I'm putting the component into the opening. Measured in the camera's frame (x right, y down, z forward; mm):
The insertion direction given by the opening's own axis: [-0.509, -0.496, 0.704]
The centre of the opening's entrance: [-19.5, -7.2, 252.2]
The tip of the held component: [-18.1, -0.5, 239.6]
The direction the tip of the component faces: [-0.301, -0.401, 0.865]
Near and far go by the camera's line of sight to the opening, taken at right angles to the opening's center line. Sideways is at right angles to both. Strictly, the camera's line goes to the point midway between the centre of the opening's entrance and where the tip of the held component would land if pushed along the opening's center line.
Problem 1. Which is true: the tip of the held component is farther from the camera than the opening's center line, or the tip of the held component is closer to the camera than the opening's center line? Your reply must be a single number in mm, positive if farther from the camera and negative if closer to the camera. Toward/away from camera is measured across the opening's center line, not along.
-4.8
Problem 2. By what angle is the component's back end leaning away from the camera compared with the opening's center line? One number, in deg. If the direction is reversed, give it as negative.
-15
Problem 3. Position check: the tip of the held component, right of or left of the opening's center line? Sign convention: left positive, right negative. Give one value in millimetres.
4.1
